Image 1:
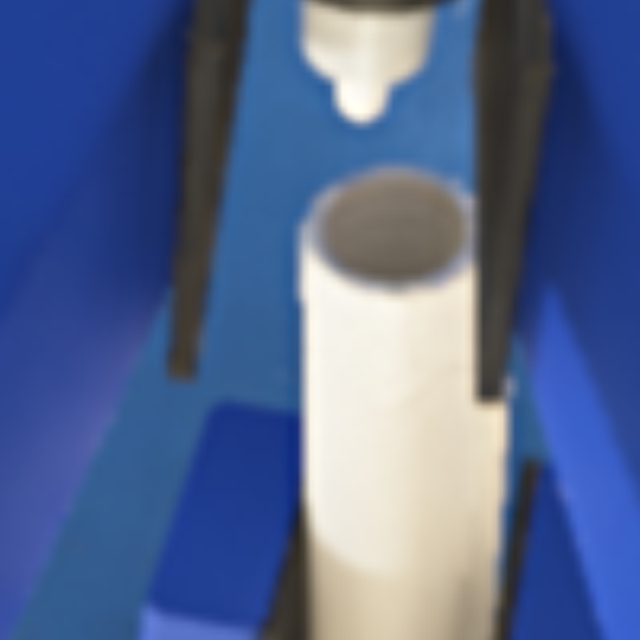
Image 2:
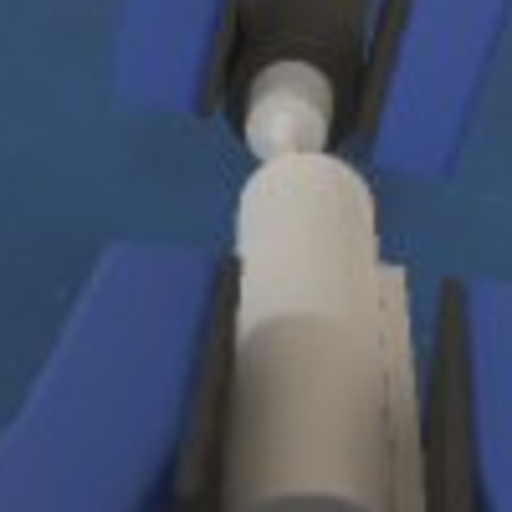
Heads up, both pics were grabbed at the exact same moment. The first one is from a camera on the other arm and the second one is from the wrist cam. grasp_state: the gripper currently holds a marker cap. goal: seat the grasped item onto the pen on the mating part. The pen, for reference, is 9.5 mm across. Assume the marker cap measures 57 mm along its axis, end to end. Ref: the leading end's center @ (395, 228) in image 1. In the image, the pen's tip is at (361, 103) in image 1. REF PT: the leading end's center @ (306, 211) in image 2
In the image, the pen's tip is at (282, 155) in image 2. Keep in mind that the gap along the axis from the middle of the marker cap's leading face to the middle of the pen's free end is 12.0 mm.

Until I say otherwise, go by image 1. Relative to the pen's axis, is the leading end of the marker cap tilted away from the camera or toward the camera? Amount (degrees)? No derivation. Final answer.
0°
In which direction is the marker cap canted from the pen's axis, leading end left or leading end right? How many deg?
Left, 3°
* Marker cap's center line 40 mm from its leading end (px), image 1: (389, 566)
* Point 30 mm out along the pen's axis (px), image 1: (339, 385)
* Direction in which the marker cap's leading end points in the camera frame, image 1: [0.04, -0.81, -0.59]
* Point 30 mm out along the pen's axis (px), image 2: (261, 293)
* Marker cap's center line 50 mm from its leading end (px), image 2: (307, 507)
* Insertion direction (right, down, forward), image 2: [-0.02, -0.51, 0.86]
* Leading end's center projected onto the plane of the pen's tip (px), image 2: (312, 161)
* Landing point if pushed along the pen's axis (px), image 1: (406, 108)
